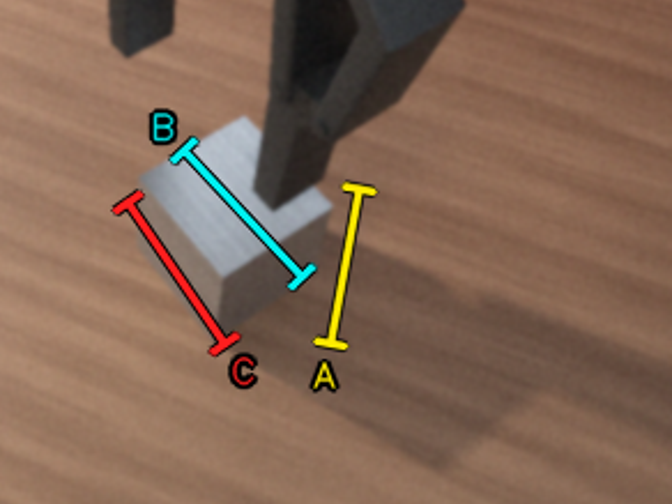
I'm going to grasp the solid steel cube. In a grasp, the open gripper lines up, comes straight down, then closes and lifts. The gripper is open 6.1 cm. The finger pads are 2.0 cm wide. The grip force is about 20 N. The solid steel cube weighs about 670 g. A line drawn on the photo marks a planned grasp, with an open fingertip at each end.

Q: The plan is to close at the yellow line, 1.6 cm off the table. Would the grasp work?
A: No
